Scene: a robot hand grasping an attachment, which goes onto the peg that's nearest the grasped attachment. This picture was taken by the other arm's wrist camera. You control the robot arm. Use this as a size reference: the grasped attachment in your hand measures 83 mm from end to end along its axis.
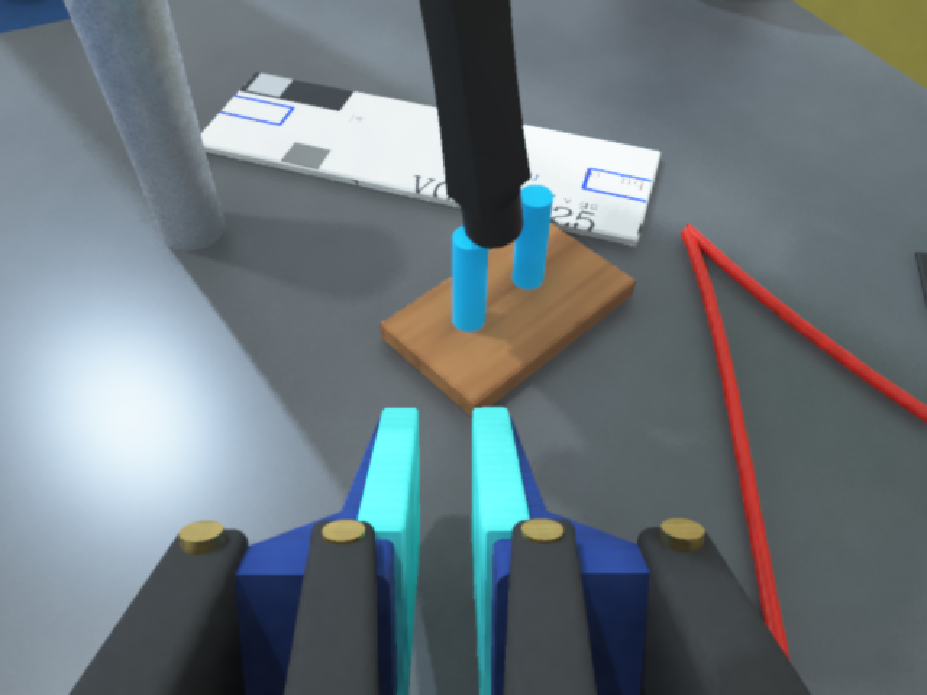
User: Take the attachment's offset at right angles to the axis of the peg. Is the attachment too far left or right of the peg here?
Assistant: right

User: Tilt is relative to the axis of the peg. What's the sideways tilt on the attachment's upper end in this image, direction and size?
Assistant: Left, 6°

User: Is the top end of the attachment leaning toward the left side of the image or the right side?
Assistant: Left side

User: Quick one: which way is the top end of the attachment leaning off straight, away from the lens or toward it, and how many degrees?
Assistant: Toward the lens, 12°

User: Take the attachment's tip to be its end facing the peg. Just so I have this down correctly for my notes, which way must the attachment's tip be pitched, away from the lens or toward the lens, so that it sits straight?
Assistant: Toward

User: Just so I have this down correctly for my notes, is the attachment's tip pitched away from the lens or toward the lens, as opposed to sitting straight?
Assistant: Away

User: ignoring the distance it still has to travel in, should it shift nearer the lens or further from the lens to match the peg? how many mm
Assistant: further from the lens, 1.3 mm
